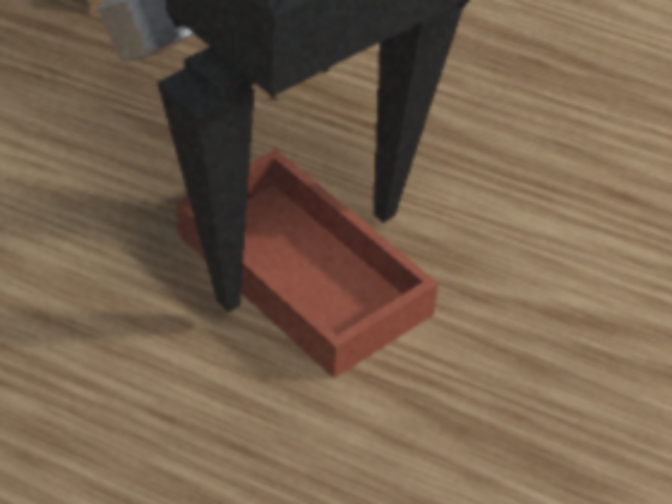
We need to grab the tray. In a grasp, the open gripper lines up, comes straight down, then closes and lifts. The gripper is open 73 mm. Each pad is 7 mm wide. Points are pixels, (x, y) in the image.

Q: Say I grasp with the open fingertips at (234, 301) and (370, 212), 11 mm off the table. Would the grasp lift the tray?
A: Yes
